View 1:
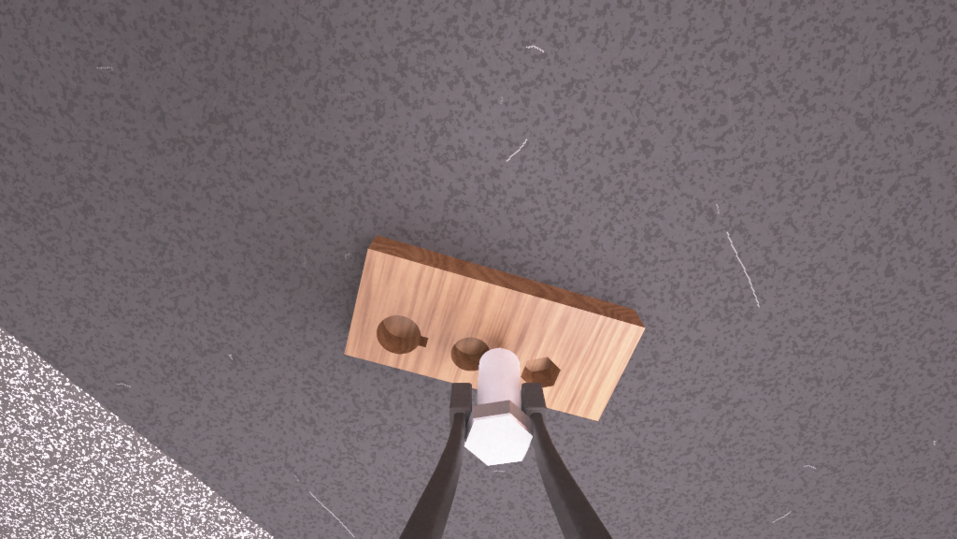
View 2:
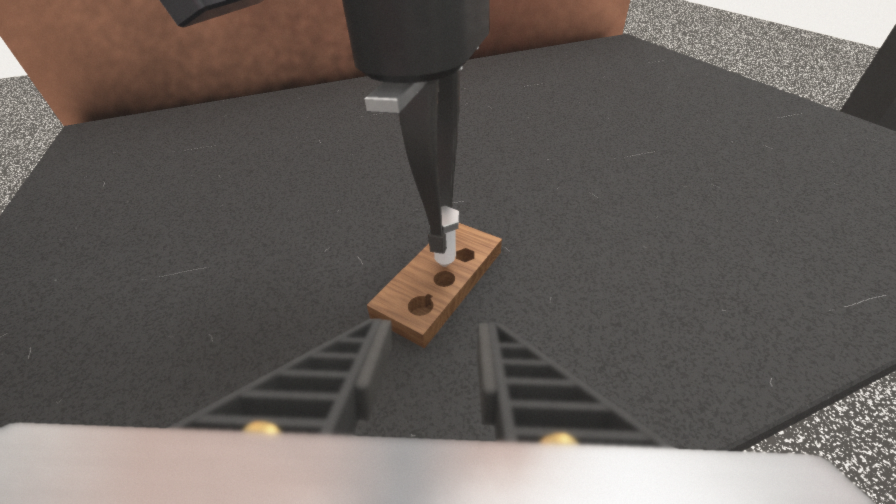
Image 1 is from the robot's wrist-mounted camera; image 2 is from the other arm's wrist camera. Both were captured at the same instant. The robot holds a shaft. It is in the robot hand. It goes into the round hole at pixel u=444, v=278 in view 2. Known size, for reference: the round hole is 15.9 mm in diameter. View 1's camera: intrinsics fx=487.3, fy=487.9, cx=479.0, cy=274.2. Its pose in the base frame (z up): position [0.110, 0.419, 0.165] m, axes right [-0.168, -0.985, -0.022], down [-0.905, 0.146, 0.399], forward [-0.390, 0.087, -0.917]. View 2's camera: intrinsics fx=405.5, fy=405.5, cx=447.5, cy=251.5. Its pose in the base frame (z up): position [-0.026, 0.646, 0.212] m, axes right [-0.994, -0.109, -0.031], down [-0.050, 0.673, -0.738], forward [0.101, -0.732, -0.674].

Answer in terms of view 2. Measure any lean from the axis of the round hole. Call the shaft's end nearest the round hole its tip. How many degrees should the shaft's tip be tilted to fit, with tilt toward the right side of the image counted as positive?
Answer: 2°

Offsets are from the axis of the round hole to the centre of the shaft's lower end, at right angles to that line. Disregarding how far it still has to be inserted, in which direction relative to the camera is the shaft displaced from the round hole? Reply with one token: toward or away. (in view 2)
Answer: away

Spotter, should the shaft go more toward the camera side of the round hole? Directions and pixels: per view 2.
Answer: Yes

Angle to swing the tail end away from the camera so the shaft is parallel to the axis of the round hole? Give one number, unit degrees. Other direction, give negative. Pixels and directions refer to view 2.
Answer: 2

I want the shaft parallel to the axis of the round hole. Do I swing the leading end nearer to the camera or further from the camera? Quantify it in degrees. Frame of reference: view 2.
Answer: 2° nearer
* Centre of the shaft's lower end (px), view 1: (499, 351)
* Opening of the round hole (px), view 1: (470, 354)
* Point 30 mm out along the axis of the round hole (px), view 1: (467, 402)
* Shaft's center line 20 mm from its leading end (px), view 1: (499, 383)
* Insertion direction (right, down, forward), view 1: [0.02, -0.40, 0.92]
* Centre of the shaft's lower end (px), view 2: (444, 265)
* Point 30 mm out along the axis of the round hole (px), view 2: (442, 248)
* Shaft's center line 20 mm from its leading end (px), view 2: (444, 246)
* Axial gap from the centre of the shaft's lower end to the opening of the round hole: 2 mm
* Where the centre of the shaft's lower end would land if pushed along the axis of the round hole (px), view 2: (445, 267)
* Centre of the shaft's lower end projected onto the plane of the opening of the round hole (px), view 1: (499, 348)

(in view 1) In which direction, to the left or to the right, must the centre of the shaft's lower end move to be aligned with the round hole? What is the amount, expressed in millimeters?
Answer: 11 mm left

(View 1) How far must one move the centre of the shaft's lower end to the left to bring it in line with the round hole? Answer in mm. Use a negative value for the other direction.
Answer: 11
